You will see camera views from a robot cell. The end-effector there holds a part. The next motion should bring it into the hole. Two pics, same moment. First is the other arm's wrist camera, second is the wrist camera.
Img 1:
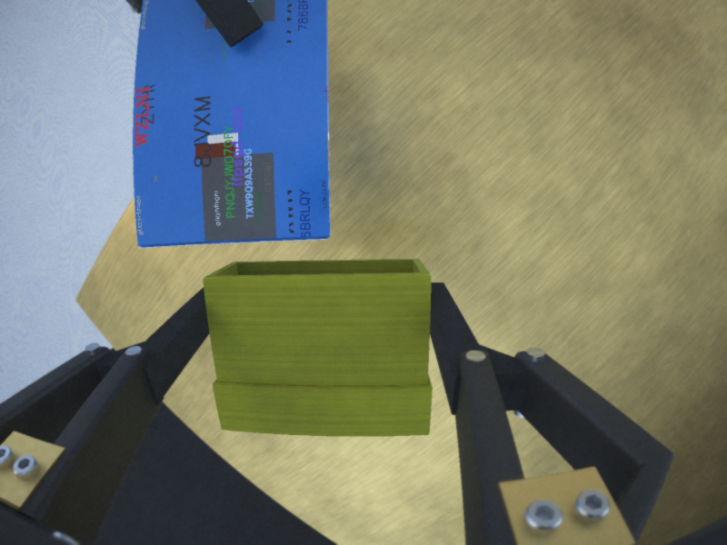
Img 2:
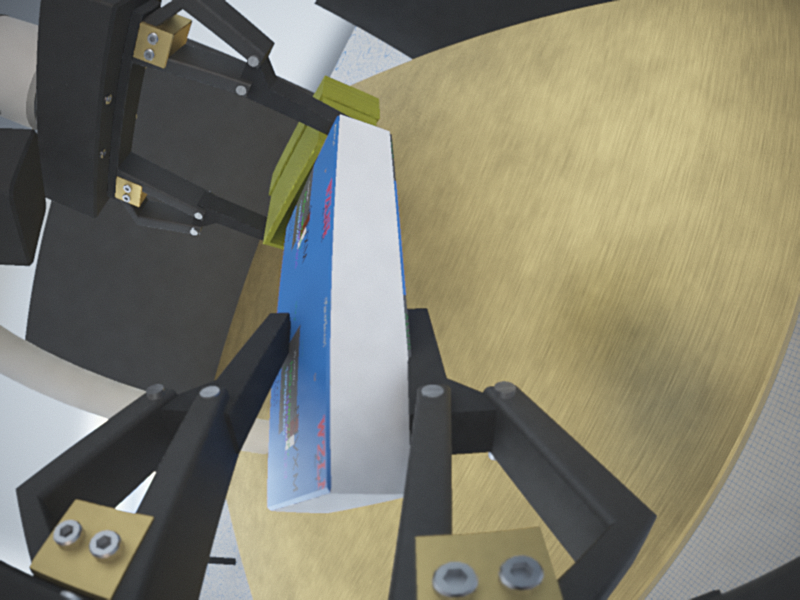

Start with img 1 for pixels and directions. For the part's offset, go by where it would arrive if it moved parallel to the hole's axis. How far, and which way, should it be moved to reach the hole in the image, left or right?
28.5 mm right

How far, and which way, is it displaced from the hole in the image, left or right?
28.5 mm left

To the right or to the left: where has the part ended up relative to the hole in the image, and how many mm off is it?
To the left, 28.5 mm
